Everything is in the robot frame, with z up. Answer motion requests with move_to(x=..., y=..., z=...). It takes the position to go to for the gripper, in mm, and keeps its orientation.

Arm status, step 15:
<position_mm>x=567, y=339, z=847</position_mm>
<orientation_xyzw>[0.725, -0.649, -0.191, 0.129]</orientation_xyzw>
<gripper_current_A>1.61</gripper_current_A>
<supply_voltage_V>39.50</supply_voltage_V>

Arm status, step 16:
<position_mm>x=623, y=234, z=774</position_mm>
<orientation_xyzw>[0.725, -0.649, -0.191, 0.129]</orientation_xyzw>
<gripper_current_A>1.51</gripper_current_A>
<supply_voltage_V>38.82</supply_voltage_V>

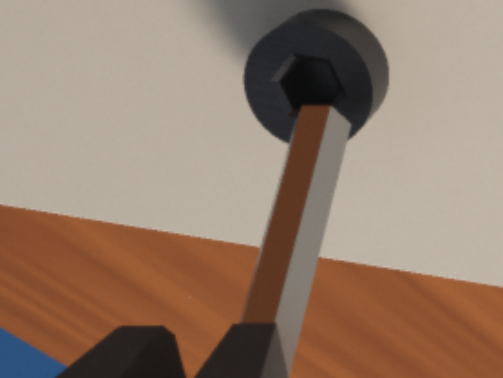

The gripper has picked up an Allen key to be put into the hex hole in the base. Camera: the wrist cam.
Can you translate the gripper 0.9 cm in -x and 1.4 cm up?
move_to(x=614, y=234, z=788)
